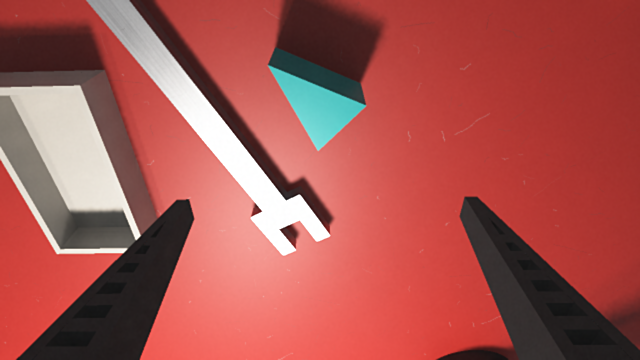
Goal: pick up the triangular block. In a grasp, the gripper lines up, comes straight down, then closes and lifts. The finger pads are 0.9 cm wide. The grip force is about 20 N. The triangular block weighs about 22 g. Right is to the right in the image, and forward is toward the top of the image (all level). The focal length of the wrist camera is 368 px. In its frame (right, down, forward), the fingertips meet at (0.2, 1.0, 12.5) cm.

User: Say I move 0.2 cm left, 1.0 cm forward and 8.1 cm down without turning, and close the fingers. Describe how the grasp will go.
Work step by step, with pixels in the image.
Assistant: Open fingertips: (231, 95) and (412, 92)
Their height above the table: 1.7 cm
Way in: clear.
The fingers overlap it by 1.4 cm from their tips.
Width at the pads: 3.8 cm
Once gripped, the pads press on it about 10° from head-on.
Weight: about 22 g
Center of mass: (318, 97), 0.6 cm horizontally from the middle of where it's gripped
The pads can hold that.
Answer: It's held firmly, and lifts cleanly.

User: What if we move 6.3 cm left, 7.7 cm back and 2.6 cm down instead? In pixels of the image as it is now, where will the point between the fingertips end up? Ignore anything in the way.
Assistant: (201, 294)

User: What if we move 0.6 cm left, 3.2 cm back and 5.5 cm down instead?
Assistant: (313, 190)

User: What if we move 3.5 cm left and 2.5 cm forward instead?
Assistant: (212, 142)

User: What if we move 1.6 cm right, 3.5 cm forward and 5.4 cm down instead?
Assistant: (365, 58)
